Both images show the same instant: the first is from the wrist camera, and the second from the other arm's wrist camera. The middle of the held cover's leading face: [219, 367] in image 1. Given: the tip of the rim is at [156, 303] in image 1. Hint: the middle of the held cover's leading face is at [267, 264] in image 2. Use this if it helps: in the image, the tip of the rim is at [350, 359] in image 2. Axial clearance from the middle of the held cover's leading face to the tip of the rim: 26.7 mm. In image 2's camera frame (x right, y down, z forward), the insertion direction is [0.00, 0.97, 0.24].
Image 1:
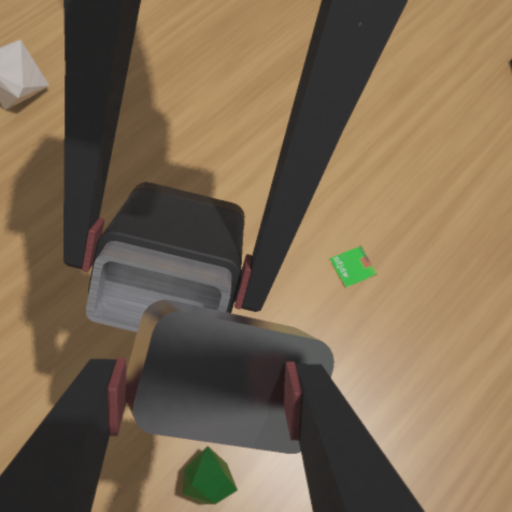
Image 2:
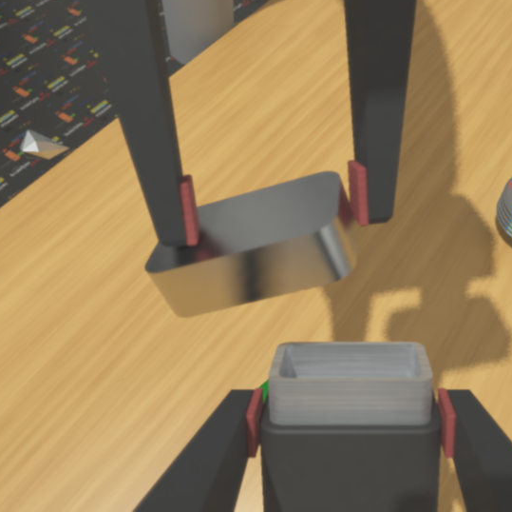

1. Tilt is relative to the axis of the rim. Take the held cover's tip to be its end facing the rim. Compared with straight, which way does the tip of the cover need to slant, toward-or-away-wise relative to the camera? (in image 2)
Toward the camera
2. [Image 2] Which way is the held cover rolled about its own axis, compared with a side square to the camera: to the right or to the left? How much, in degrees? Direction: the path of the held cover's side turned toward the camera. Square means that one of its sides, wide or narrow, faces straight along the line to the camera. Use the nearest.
left, 23°
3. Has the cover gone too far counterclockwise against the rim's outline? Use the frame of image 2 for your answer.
No
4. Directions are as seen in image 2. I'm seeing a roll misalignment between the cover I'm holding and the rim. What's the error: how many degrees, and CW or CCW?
4° CW
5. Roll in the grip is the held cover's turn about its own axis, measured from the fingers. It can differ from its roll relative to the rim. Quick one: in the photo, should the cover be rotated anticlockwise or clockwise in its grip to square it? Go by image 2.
It should be rotated anticlockwise in its grip.
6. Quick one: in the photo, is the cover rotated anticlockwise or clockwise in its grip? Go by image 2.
It's rotated clockwise in its grip.
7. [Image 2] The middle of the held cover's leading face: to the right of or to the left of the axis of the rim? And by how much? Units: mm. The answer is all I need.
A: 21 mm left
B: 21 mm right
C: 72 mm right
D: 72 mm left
A
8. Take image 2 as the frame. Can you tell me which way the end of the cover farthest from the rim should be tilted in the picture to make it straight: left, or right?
Right
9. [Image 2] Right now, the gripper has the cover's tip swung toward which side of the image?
Right
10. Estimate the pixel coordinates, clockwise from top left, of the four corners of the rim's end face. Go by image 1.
[96, 253], [232, 286], [215, 351], [84, 319]
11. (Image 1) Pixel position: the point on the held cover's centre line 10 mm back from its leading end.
[232, 379]
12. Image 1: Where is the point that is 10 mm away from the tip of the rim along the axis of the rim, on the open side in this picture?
[151, 319]
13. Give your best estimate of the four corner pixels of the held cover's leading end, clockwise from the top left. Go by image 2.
[198, 254], [357, 212], [356, 278], [167, 323]
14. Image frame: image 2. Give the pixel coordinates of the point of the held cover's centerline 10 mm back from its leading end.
[252, 233]
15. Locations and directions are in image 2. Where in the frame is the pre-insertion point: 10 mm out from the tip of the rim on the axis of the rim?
[350, 324]
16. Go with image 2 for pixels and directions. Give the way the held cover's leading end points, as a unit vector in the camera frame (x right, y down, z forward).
[0.30, 0.79, 0.54]
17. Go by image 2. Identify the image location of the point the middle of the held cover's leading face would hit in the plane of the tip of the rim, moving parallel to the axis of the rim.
[271, 361]
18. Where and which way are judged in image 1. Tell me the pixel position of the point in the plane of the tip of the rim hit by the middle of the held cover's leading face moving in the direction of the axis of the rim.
[224, 317]
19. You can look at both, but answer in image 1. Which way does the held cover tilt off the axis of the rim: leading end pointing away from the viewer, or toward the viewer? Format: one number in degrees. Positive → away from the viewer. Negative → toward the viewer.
20
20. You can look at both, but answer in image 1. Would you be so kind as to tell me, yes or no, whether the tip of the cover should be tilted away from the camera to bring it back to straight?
No
